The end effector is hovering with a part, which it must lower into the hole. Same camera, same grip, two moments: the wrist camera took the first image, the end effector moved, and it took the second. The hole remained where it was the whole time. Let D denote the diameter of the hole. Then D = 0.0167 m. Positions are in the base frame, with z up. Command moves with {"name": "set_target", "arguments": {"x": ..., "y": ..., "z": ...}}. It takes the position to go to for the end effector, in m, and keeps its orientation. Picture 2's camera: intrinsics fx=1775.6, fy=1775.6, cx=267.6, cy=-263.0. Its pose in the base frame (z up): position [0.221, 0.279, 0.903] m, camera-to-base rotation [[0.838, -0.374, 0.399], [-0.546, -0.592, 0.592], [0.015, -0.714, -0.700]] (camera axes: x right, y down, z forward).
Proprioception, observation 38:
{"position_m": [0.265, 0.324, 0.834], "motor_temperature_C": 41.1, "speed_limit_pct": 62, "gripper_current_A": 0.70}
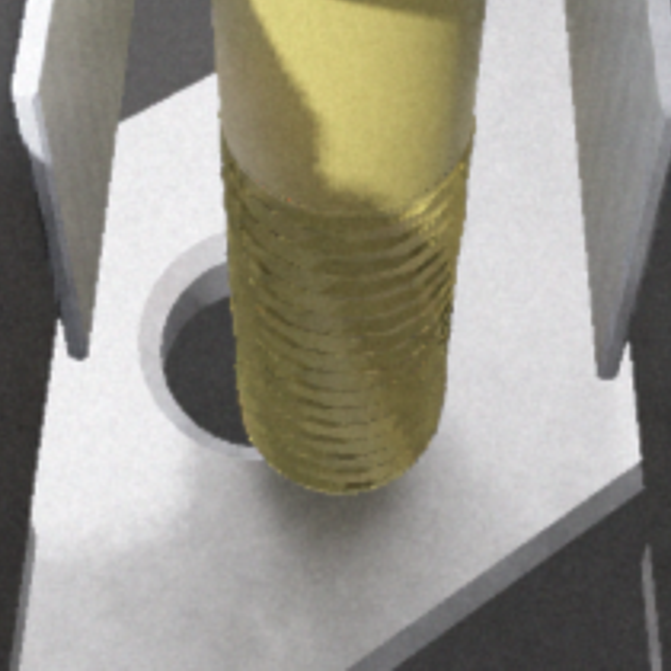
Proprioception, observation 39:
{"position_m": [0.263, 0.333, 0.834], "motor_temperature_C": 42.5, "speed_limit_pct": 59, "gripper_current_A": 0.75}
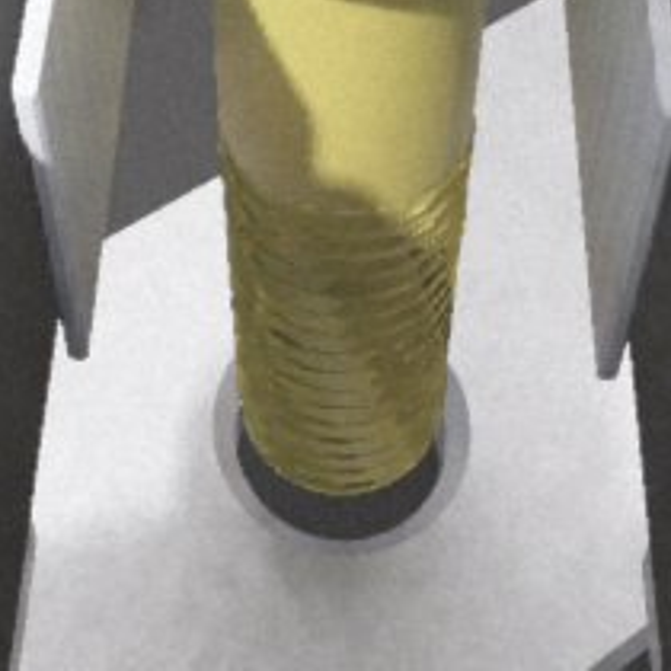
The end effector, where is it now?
[0.263, 0.333, 0.834]
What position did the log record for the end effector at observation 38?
[0.265, 0.324, 0.834]
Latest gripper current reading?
0.75 A
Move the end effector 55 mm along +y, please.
{"name": "set_target", "arguments": {"x": 0.263, "y": 0.388, "z": 0.834}}
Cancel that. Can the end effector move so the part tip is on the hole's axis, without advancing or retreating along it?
{"name": "set_target", "arguments": {"x": 0.263, "y": 0.333, "z": 0.834}}
